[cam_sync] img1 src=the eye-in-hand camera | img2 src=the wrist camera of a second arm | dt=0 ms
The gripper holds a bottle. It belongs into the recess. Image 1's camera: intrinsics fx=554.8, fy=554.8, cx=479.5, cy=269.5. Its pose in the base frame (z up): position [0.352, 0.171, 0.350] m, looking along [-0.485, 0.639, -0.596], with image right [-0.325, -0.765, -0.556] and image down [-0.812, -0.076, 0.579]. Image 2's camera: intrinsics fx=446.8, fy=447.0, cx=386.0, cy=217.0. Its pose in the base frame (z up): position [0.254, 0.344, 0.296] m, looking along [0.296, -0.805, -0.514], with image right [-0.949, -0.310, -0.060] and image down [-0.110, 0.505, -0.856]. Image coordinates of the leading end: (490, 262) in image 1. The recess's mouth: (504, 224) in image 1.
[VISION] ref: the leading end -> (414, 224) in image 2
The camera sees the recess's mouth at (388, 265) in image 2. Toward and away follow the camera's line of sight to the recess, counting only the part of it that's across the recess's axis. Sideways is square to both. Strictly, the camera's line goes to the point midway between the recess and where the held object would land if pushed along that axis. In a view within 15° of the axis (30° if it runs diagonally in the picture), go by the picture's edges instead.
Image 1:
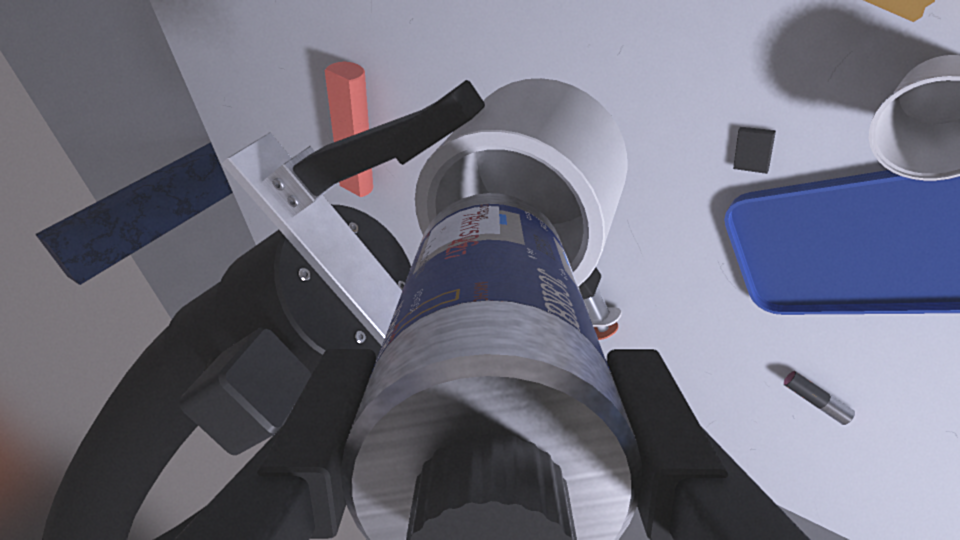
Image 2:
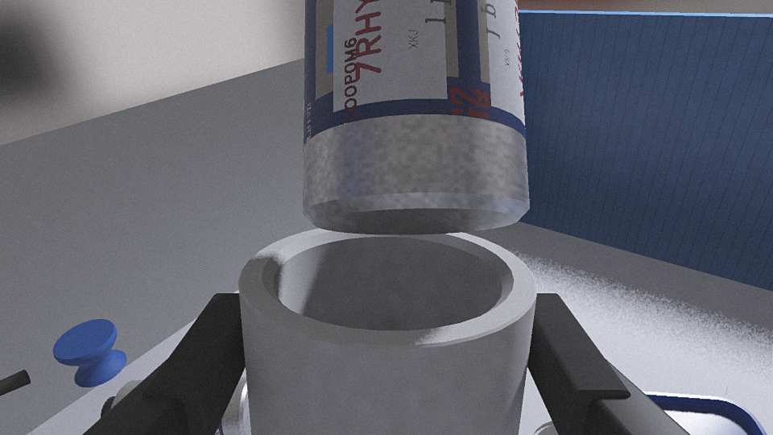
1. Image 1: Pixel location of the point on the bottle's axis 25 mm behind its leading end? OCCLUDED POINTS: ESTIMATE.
(490, 297)

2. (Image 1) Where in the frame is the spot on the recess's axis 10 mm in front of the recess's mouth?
(493, 242)

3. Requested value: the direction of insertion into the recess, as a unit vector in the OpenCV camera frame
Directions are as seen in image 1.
[0.35, -0.58, 0.74]

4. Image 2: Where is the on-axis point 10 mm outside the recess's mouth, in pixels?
(389, 219)

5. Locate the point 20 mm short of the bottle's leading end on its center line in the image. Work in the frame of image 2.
(412, 124)

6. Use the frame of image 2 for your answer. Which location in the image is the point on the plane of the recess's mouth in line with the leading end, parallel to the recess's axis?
(412, 275)

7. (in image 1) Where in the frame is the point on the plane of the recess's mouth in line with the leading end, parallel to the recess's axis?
(501, 242)

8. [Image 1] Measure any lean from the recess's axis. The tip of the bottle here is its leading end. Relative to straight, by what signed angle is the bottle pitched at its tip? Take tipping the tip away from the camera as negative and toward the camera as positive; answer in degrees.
-24°

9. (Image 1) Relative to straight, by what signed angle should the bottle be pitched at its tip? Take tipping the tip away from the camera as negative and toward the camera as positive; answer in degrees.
+24°

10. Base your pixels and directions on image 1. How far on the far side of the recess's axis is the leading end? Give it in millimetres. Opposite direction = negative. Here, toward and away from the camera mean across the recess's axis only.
+6.5

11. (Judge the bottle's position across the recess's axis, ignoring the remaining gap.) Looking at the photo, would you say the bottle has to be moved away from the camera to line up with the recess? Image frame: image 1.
No

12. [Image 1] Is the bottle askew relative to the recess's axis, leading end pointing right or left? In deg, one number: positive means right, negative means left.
-10

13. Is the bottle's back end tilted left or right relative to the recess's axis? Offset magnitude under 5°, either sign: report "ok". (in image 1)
right
